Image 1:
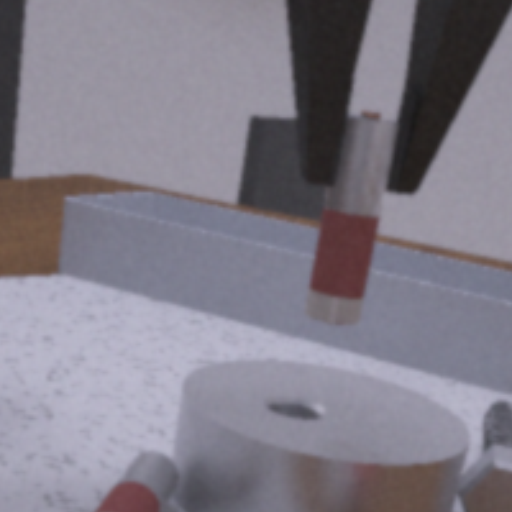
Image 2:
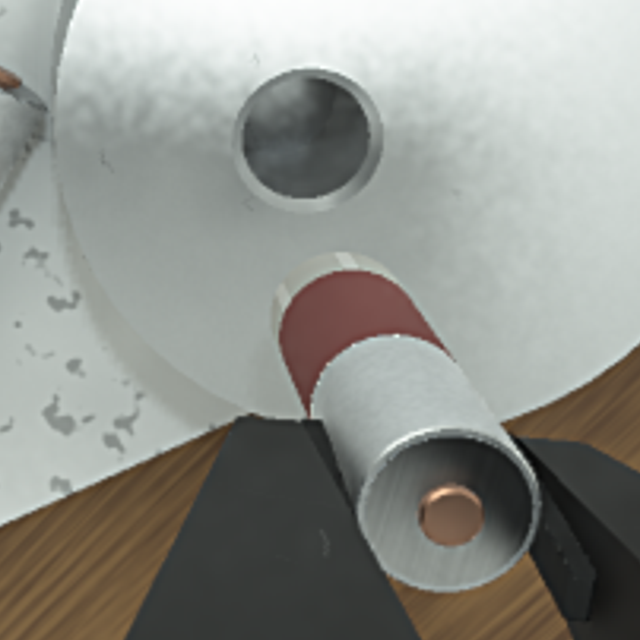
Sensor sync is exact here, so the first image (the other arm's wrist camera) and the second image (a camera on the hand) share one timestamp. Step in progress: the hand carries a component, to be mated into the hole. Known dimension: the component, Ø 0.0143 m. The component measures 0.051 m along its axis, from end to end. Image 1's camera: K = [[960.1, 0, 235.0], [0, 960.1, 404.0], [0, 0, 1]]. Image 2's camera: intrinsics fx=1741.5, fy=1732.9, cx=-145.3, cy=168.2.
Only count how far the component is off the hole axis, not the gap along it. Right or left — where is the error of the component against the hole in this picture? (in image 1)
Right
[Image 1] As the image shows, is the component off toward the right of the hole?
Yes
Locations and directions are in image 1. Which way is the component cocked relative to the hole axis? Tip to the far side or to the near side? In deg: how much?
0°
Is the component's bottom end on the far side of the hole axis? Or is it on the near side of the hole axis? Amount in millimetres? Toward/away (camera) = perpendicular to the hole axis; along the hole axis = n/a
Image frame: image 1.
Near side, 12 mm
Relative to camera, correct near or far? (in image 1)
Far
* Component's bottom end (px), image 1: (331, 318)
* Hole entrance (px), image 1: (295, 407)
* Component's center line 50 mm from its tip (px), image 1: (370, 117)
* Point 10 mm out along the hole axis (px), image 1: (301, 373)
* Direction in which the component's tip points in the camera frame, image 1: [-0.15, 0.93, 0.32]
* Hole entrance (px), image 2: (307, 141)
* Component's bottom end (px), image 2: (338, 314)
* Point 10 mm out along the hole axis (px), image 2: (321, 159)
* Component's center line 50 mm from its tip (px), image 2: (448, 512)
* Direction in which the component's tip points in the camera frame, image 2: [0.09, -0.23, 0.97]
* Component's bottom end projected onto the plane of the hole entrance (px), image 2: (296, 240)
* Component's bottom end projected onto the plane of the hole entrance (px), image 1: (310, 424)
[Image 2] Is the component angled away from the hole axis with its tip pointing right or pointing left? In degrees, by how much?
0°
